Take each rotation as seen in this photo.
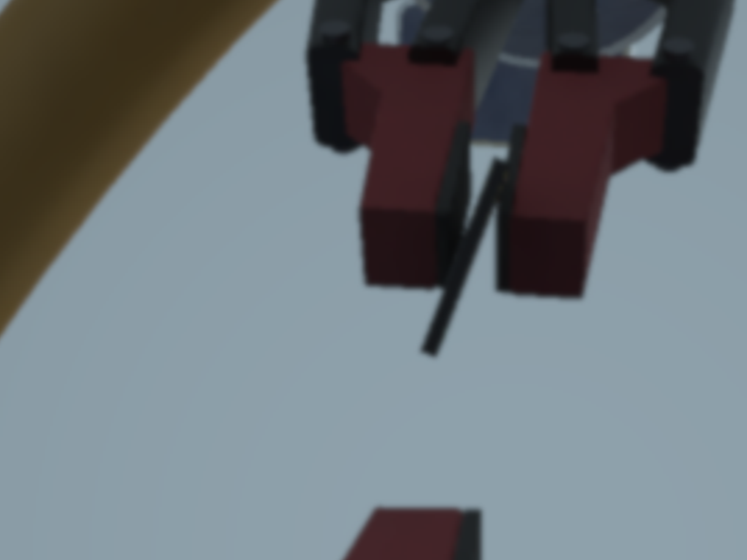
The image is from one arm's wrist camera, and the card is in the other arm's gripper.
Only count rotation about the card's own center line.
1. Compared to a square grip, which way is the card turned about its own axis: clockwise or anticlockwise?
clockwise
